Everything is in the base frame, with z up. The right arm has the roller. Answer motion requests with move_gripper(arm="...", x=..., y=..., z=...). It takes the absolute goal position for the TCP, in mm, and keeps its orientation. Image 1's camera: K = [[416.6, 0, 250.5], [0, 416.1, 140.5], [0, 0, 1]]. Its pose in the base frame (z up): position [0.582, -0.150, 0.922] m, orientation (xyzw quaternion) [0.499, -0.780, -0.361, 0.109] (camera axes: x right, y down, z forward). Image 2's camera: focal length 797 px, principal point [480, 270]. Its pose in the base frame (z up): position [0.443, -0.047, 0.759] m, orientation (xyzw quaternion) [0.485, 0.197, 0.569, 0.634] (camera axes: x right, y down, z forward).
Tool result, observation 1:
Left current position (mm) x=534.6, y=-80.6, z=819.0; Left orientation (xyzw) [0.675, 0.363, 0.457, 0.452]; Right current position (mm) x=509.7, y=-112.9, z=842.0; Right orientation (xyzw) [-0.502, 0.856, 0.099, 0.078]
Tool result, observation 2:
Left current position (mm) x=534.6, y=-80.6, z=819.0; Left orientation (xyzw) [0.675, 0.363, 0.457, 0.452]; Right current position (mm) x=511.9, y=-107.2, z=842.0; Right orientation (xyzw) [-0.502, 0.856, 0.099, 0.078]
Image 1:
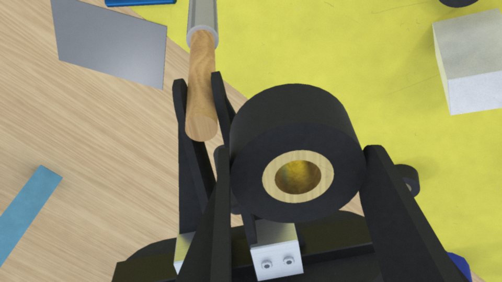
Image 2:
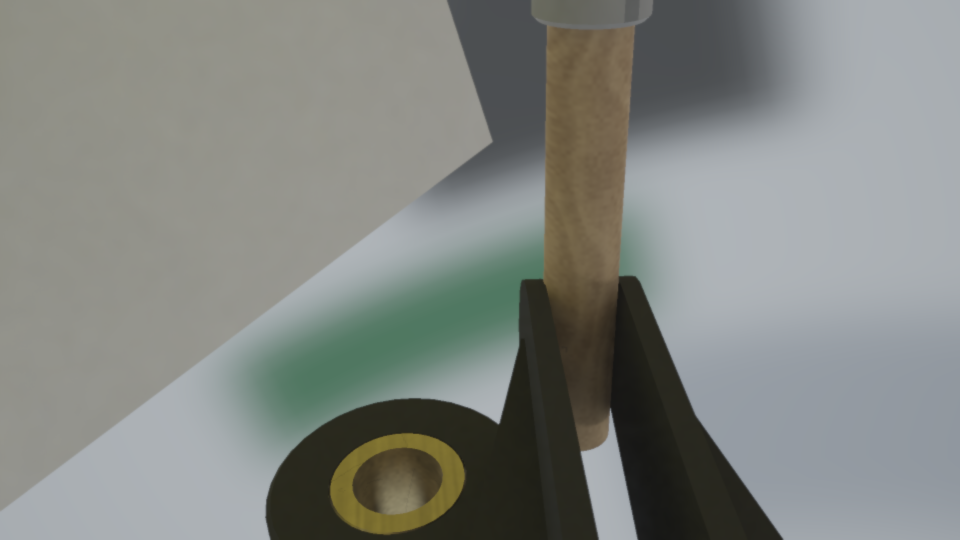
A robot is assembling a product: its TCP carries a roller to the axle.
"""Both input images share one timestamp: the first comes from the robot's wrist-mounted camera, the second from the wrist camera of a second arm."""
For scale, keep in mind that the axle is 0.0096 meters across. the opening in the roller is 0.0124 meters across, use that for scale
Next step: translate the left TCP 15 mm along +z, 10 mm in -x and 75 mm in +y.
move_gripper(arm="left", x=524.6, y=-5.6, z=834.0)

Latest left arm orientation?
[0.675, 0.363, 0.457, 0.452]

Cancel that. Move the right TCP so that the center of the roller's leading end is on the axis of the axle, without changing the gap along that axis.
move_gripper(arm="right", x=526.4, y=-86.5, z=848.9)

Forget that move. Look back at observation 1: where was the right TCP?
x=509.7, y=-112.9, z=842.0
